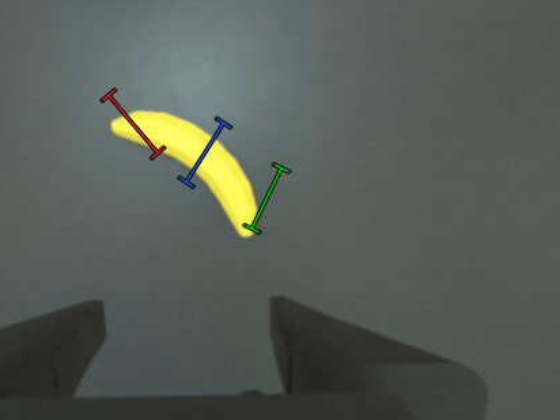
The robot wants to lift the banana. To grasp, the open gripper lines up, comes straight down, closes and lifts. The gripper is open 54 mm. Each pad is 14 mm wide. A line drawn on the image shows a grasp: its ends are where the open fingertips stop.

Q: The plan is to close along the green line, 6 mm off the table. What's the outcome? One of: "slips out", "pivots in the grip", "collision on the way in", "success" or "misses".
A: collision on the way in
